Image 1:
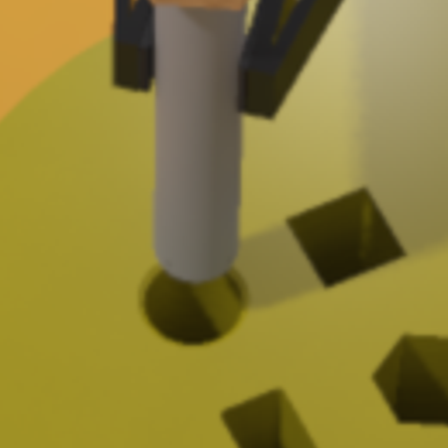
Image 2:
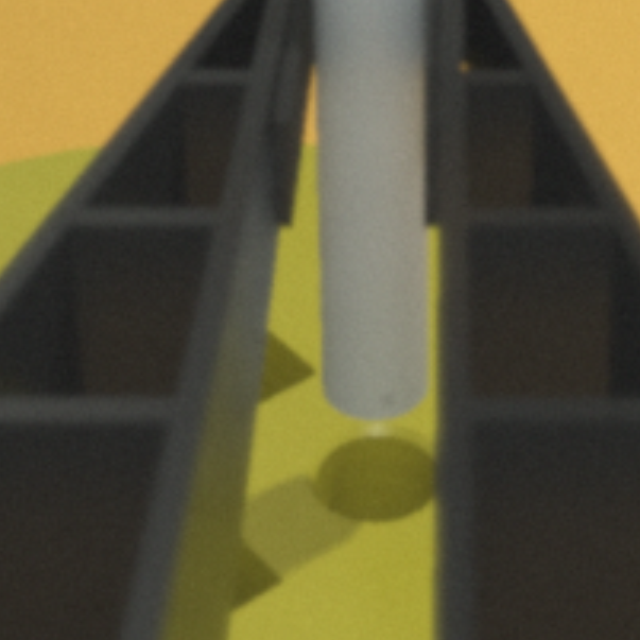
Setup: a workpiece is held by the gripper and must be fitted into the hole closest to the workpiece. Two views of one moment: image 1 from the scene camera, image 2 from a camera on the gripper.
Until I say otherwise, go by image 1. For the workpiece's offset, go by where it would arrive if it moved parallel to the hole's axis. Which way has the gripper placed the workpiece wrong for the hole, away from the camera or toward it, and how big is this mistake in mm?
Away from the camera, 0.8 mm.
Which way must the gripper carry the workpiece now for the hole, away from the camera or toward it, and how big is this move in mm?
Toward the camera, 0.8 mm.
